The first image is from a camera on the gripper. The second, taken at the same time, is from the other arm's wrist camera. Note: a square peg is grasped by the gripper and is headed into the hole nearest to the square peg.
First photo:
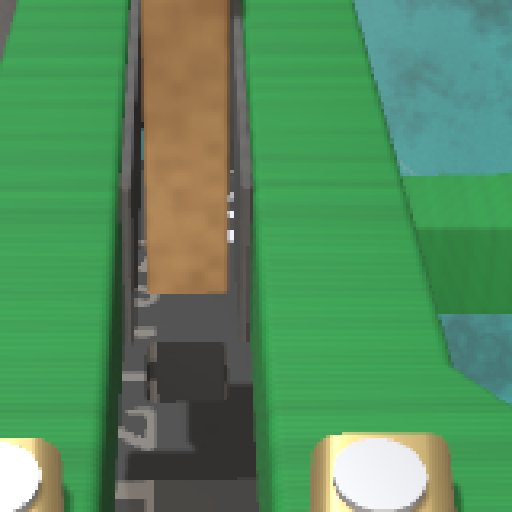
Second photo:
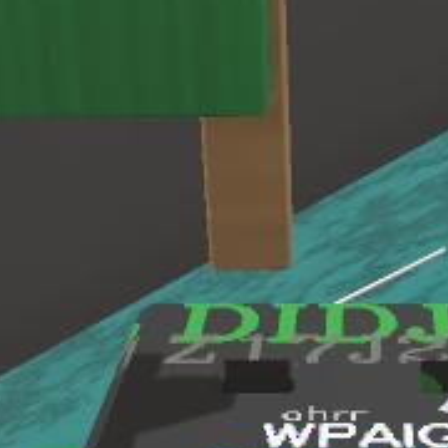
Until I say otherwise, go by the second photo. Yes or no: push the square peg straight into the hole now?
Yes. It's lined up and straight, so slide it straight in.

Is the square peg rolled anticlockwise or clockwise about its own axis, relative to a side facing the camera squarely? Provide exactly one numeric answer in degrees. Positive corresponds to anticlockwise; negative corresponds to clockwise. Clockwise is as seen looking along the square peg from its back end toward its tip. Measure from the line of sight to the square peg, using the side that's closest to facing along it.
-5
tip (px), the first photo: [188, 268]
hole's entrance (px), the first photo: [187, 371]
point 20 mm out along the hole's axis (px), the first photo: [186, 195]
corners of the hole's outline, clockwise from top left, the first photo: [146, 343], [227, 342], [229, 401], [144, 402]
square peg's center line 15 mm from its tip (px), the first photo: [186, 128]
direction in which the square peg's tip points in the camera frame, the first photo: [-0.01, 0.89, 0.47]
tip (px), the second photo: [252, 257]
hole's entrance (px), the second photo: [256, 375]
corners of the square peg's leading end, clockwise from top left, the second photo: [217, 244], [293, 244], [289, 271], [209, 271]
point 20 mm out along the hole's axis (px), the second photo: [247, 168]
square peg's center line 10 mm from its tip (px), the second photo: [247, 147]
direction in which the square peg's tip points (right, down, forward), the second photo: [0.01, 0.89, 0.46]
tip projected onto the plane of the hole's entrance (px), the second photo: [257, 376]
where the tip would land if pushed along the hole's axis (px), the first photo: [188, 370]
